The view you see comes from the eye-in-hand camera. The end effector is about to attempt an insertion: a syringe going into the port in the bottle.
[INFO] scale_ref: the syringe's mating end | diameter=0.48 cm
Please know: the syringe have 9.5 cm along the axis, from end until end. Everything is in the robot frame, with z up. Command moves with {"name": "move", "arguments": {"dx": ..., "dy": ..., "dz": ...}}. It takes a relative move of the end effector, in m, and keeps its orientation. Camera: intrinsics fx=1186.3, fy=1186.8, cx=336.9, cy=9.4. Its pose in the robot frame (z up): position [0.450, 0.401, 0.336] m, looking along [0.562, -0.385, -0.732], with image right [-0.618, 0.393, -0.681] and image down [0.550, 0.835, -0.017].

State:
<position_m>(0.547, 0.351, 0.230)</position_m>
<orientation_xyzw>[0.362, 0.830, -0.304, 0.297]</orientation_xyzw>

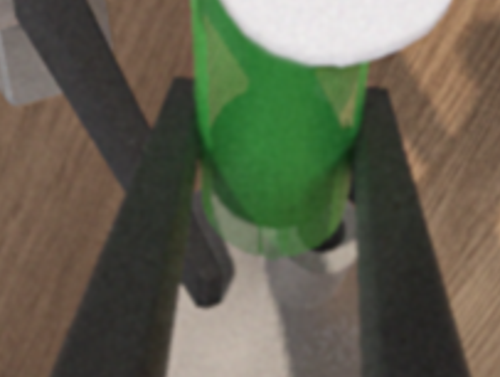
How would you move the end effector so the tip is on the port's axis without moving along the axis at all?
{"name": "move", "arguments": {"dx": -0.004, "dy": 0.000, "dz": -0.007}}
